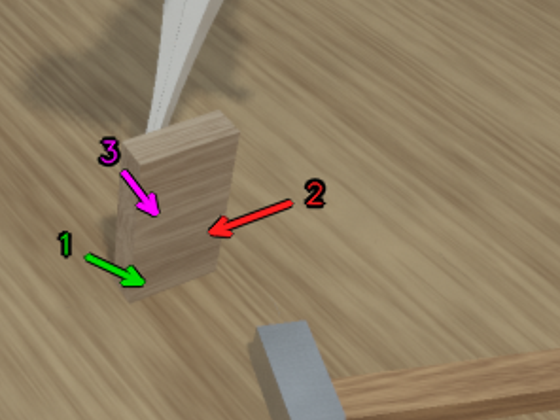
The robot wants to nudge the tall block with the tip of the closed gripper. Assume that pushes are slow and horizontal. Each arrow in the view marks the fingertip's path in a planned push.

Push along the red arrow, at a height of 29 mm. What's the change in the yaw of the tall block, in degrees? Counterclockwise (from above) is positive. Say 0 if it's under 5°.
0
